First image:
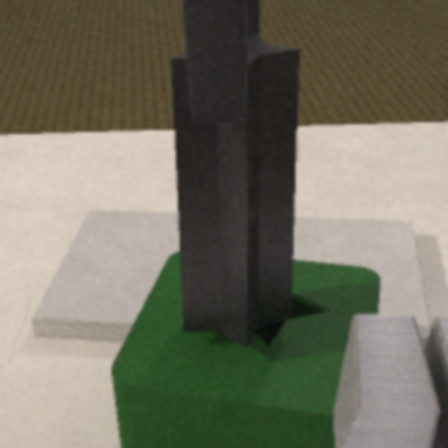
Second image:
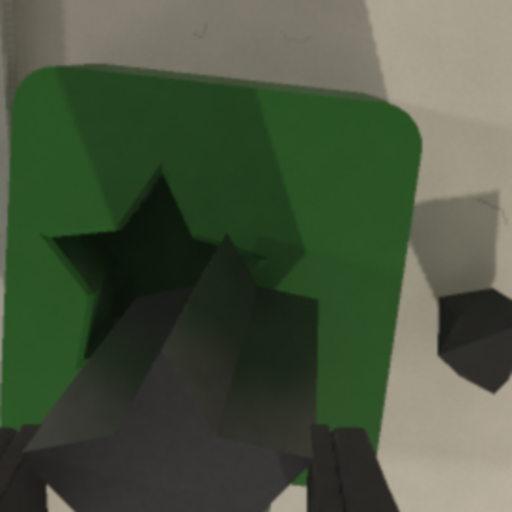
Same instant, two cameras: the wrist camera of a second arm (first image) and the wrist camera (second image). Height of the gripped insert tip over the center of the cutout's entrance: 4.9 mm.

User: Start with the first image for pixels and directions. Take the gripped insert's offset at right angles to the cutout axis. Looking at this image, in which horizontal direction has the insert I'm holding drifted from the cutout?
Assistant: To the left.
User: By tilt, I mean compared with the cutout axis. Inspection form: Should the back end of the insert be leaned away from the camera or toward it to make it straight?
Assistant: The back end should be leaned 2° toward the camera.
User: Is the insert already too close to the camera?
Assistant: Yes
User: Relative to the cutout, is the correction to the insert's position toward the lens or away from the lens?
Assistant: Away from the lens
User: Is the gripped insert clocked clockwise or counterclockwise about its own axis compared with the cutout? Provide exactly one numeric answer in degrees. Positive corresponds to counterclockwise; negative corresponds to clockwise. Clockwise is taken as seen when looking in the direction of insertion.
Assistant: 6
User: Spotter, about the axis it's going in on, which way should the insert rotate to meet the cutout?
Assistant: Clockwise
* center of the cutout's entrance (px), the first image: (260,302)
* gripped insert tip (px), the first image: (234,315)
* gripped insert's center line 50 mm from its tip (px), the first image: (232,157)
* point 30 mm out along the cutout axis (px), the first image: (260,218)
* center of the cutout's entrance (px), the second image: (152,283)
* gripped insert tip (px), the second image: (227,327)
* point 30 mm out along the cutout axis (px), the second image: (132,323)
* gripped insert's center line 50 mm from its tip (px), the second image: (196,416)
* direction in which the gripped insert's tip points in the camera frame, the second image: [0.05, -0.28, 0.96]
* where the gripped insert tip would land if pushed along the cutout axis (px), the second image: (228,320)
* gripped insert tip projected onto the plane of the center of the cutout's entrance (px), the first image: (234,328)
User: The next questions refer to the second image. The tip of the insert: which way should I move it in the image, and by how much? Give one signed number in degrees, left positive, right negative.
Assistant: 3°
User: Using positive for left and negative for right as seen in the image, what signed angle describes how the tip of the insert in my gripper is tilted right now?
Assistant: -3°
